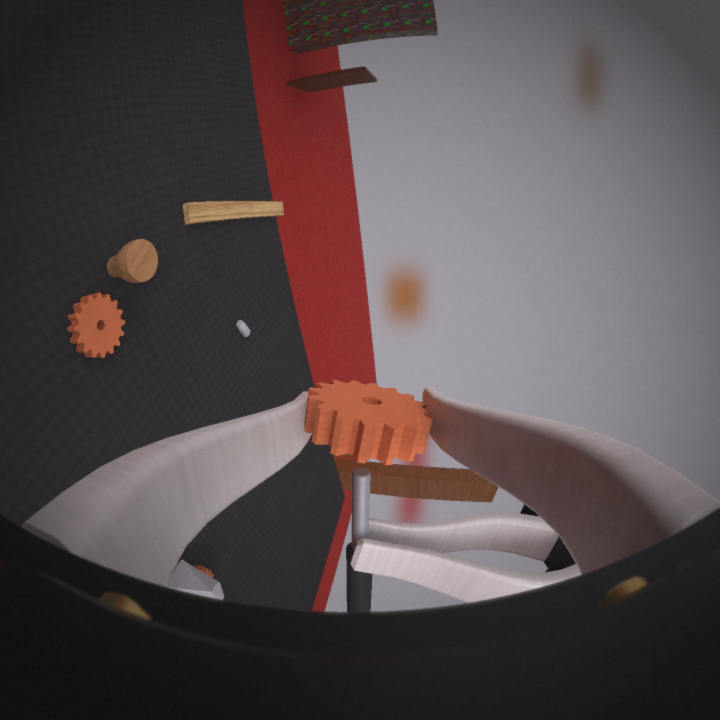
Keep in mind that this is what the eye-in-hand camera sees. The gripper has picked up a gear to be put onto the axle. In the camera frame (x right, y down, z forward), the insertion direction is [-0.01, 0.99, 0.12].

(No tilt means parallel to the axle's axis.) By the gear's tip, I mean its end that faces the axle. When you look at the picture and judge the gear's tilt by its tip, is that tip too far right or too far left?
The tip is too far left.

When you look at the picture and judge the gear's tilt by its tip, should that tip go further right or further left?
The tip should go further right.
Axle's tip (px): (361, 472)
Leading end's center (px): (365, 432)
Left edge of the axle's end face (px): (353, 471)
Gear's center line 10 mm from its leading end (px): (370, 406)
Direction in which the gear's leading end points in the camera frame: [-0.18, 0.96, 0.21]
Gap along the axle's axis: 16 mm
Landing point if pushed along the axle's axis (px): (364, 471)
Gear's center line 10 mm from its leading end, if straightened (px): (365, 405)
